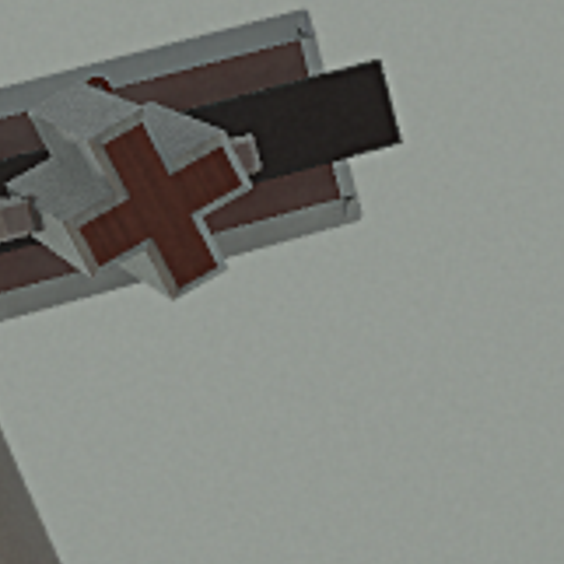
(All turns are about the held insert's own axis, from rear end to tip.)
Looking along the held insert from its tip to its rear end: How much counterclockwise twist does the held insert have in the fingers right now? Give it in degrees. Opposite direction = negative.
15.7
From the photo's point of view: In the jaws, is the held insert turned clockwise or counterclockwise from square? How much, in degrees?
counterclockwise, 15.7 deg
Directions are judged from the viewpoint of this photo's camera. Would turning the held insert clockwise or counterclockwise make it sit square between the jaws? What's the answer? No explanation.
clockwise
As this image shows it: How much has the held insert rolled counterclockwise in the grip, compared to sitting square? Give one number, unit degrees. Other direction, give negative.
15.7
